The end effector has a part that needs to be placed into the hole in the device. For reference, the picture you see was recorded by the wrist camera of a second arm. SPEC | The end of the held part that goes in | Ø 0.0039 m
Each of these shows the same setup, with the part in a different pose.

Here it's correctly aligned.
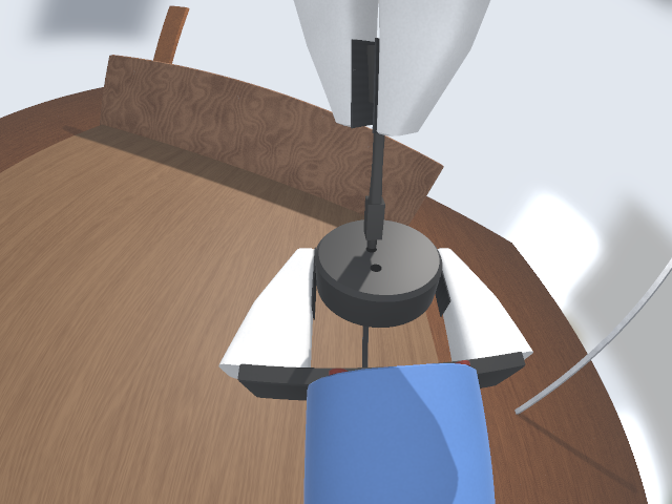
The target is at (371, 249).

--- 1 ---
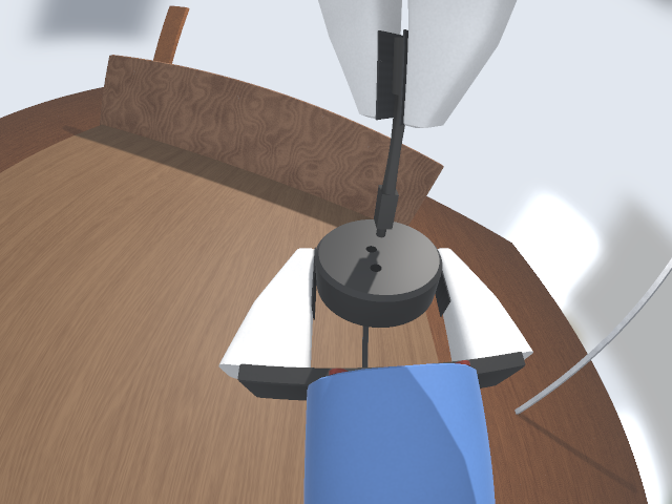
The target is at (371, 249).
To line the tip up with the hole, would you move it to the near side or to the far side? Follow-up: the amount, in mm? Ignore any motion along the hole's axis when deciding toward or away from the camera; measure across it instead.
3.9 mm to the near side
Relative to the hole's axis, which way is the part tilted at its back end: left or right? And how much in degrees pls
3.8° right
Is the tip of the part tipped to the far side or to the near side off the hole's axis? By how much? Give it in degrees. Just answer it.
2.9° to the far side
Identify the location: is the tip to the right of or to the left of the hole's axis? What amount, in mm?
3.2 mm right
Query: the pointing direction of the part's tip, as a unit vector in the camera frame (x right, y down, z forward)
[-0.05, 0.75, 0.66]

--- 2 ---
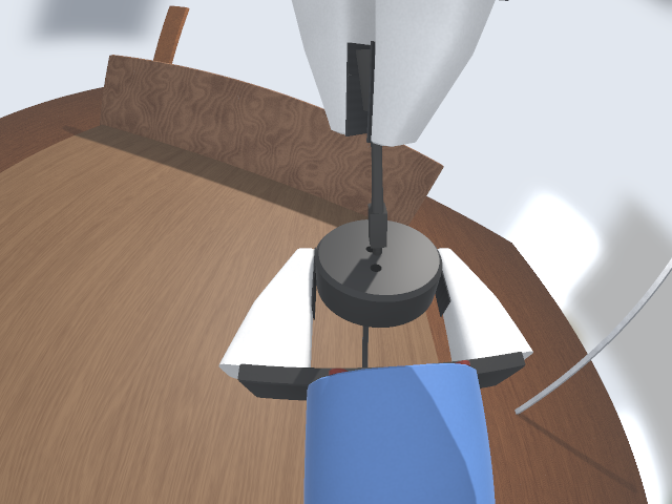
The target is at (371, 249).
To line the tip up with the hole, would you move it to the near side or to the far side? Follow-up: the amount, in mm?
2.3 mm to the far side
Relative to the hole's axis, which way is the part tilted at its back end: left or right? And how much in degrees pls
3.9° left
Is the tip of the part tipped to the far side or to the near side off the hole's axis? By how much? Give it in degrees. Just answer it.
4.1° to the far side
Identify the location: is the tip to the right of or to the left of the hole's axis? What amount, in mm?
2.5 mm right
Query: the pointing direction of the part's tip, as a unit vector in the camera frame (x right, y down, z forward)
[0.09, 0.75, 0.65]

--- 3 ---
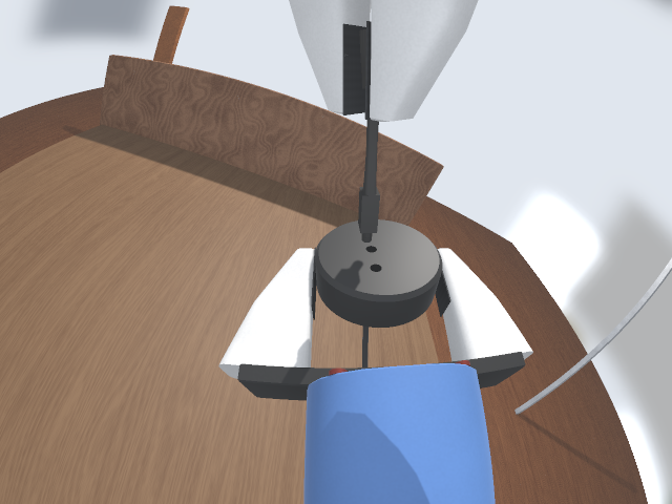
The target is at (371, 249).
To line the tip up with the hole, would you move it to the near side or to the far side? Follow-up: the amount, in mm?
2.4 mm to the far side
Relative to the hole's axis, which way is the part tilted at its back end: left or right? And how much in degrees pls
0.0°
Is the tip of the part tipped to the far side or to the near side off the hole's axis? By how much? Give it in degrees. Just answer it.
0.0°
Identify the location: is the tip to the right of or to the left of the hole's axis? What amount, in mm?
2.1 mm left
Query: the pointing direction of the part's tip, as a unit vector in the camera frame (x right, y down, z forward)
[0.01, 0.79, 0.61]
